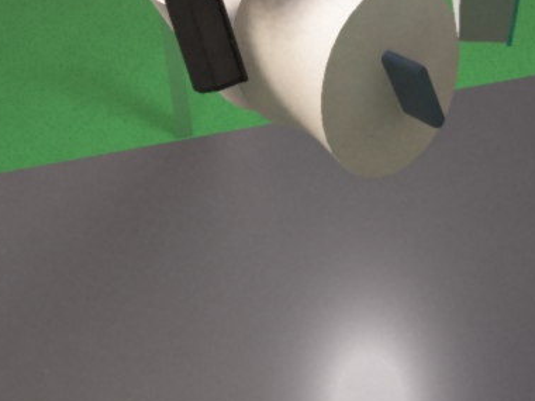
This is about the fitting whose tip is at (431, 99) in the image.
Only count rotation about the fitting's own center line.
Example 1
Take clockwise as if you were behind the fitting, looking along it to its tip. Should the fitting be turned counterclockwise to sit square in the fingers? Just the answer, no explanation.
Yes
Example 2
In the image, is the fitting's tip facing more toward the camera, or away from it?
Toward
